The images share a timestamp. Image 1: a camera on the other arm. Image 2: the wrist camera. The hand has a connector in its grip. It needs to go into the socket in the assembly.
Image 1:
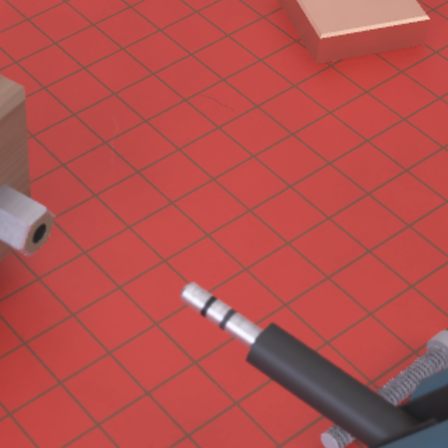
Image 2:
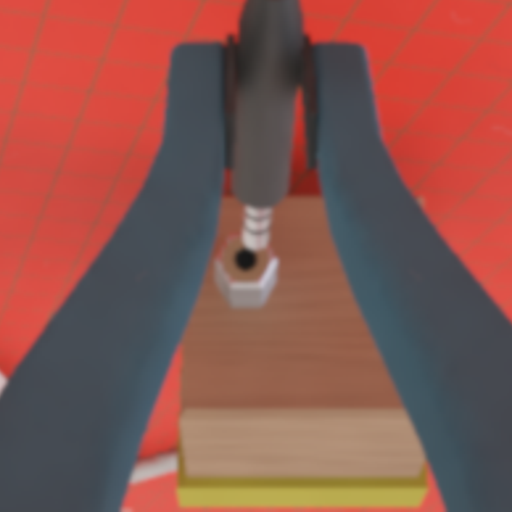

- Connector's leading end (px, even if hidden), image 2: [255, 238]

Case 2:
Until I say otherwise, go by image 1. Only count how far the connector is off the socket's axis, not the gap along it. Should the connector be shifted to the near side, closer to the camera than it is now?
No

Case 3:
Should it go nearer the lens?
No

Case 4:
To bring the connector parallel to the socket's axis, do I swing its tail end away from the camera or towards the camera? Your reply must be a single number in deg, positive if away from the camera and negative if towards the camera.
-5

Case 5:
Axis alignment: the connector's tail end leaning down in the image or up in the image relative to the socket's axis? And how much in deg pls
5° down
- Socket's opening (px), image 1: [39, 233]

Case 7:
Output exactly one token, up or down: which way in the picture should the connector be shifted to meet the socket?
down

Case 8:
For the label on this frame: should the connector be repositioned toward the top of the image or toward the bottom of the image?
Bottom
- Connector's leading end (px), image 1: [184, 289]
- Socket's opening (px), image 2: [245, 259]
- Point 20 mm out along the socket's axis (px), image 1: [135, 288]
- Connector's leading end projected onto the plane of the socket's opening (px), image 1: [33, 203]
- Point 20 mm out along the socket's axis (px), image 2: [246, 207]
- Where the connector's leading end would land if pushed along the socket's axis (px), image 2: [253, 314]
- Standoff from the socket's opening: 0.030 m
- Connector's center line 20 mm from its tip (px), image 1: [293, 365]

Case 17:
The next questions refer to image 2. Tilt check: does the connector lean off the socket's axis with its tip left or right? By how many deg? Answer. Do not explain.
1° left
